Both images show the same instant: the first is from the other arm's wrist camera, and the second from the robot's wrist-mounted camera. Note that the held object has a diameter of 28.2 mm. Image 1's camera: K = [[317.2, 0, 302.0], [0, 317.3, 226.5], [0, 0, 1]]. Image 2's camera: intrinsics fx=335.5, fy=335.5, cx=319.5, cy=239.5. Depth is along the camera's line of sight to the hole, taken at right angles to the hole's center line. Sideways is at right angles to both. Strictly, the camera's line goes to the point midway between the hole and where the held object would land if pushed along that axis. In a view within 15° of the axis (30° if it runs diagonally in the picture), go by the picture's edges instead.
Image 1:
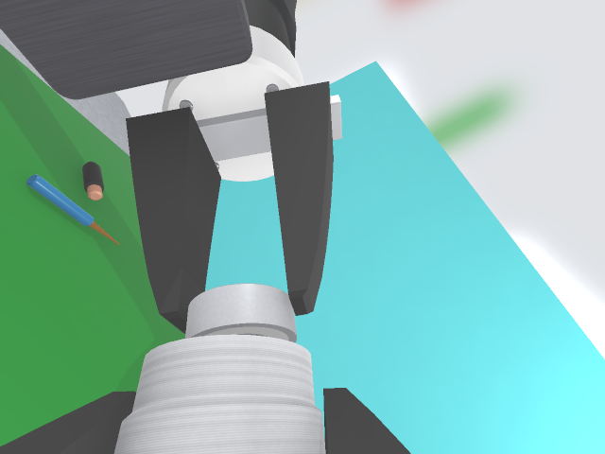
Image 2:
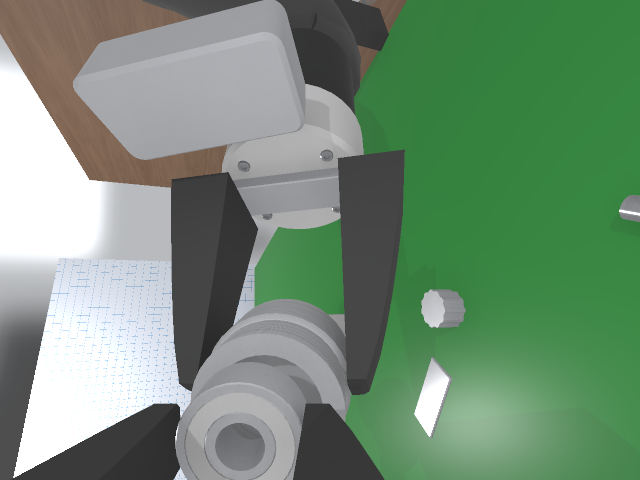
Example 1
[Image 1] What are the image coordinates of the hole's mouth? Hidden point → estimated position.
(231, 362)
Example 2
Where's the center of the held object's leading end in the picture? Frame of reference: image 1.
(242, 344)
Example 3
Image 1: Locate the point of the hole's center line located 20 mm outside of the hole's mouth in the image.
(236, 289)
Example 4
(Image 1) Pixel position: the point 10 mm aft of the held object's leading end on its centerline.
(242, 308)
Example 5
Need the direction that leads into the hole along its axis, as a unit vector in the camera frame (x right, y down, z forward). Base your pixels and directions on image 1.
[0.07, 0.79, -0.61]
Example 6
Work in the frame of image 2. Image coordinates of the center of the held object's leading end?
(251, 418)
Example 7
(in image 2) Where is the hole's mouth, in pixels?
(266, 410)
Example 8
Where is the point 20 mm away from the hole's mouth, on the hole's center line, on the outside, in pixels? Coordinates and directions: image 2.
(241, 470)
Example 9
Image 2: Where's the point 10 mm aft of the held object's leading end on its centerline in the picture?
(240, 446)
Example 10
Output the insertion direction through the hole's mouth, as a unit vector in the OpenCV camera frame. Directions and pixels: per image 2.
[0.09, -0.07, 0.99]
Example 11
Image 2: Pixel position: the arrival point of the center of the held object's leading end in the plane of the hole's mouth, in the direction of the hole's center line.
(255, 409)
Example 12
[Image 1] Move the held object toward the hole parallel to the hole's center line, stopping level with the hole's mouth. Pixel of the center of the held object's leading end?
(241, 360)
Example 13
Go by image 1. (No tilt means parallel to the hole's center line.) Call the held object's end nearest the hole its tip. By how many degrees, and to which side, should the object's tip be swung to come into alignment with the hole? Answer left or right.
3 degrees, left
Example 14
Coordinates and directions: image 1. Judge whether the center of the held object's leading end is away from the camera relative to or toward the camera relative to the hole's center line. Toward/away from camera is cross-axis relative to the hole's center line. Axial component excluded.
toward
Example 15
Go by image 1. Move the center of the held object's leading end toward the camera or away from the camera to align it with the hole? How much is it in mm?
1.2 mm away
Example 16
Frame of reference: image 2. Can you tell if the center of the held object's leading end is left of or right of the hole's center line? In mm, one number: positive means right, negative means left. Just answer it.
-2.6
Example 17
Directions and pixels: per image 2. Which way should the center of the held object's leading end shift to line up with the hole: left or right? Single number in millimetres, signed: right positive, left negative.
2.6
